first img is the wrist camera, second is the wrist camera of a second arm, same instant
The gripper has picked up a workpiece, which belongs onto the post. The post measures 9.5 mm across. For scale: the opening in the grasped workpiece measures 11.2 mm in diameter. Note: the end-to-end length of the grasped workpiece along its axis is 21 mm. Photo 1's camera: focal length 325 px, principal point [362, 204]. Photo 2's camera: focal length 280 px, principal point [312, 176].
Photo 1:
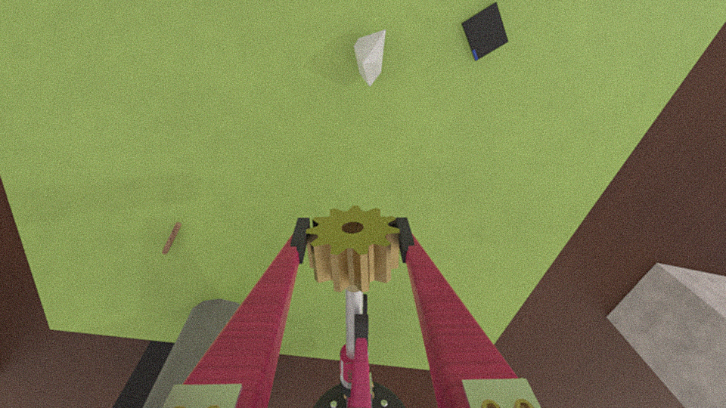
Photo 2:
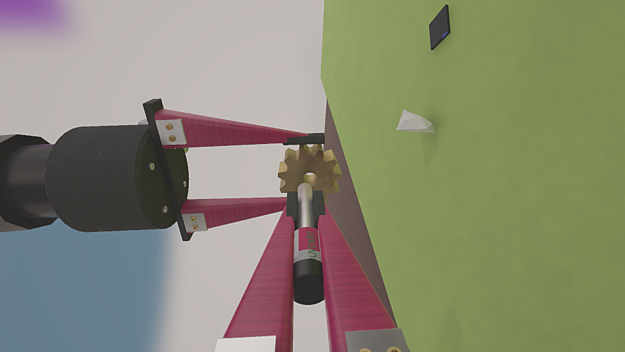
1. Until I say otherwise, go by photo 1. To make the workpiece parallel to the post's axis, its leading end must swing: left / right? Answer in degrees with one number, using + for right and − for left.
-2.6

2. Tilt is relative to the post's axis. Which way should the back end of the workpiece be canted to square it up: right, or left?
It should be canted right.

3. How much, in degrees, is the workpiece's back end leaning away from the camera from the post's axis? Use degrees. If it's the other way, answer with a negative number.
0.0

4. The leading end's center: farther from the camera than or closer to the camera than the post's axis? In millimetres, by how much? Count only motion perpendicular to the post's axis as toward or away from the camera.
4.0 mm farther
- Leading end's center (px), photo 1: [354, 262]
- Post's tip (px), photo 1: [354, 286]
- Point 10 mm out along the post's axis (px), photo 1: [354, 271]
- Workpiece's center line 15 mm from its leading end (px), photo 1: [353, 238]
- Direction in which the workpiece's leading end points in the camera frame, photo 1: [0.03, 0.89, 0.46]
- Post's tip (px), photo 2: [304, 189]
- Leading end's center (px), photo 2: [310, 179]
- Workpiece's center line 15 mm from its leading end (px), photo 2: [309, 171]
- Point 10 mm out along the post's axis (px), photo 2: [304, 182]
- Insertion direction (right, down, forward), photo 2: [0.04, 0.45, -0.89]
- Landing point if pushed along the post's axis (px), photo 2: [310, 188]
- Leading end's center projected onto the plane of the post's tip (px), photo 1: [354, 281]
